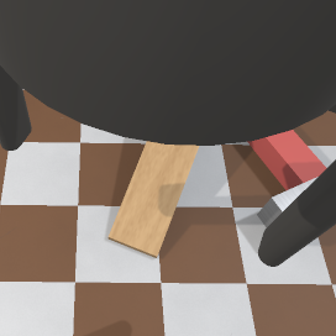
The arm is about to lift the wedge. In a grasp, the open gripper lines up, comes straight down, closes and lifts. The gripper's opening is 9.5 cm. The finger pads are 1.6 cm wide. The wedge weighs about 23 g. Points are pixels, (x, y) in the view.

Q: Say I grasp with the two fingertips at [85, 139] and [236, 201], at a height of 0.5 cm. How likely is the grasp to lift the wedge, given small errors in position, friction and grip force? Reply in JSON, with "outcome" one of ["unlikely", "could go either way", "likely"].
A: {"outcome": "likely"}
